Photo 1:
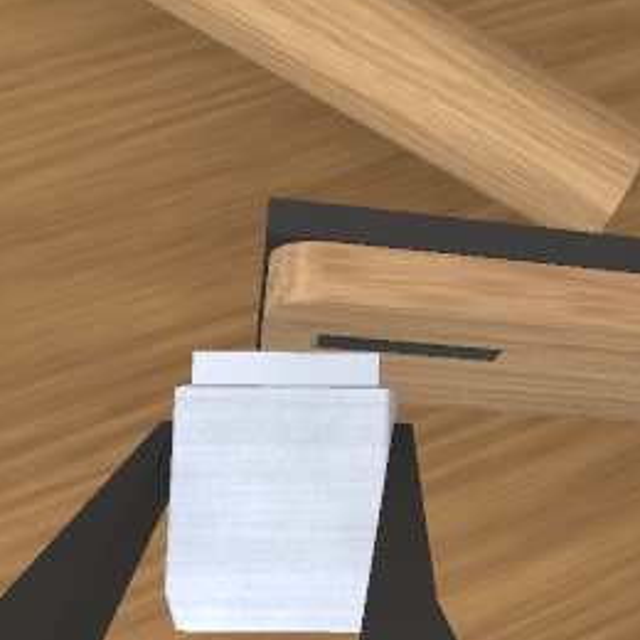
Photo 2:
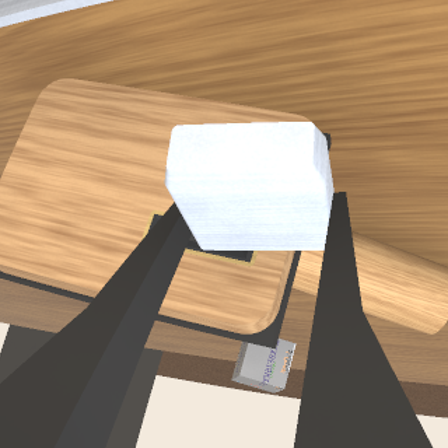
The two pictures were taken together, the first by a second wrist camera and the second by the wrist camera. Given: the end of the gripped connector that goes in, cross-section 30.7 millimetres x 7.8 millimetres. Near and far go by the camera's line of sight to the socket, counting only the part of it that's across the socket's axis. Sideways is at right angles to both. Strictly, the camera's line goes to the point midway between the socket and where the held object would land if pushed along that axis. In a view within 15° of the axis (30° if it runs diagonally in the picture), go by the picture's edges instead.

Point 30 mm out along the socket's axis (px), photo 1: (403, 524)
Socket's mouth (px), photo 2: (200, 237)
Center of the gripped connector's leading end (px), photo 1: (290, 356)
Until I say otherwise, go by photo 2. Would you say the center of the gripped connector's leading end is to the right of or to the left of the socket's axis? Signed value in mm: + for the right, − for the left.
+17.4
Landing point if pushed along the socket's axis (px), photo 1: (290, 344)
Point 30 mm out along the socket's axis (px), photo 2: (172, 187)
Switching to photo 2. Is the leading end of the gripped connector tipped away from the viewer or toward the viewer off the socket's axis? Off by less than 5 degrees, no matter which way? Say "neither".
neither
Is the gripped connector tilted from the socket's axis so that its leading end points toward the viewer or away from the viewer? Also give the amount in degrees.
2 degrees toward
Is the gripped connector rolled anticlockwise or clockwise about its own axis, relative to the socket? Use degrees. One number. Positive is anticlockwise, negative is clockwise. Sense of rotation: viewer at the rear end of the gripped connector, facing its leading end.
+12
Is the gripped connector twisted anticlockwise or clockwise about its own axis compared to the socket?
Anticlockwise
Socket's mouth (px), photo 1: (409, 348)
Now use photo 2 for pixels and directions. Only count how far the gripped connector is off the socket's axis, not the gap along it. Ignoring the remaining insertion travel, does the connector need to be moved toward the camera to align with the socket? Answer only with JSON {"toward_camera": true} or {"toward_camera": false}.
{"toward_camera": false}
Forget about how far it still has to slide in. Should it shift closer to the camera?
No
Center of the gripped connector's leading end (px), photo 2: (271, 237)
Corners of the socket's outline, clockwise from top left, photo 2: (154, 213), (258, 235), (250, 262), (145, 239)
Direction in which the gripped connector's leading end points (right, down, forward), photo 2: [0.01, 0.46, 0.89]
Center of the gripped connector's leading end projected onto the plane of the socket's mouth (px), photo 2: (272, 240)
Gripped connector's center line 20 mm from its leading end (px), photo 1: (286, 474)
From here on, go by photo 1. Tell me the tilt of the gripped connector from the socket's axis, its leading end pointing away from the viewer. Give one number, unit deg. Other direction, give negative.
-2
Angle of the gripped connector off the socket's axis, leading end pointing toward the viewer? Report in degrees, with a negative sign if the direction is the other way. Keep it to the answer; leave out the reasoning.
+2
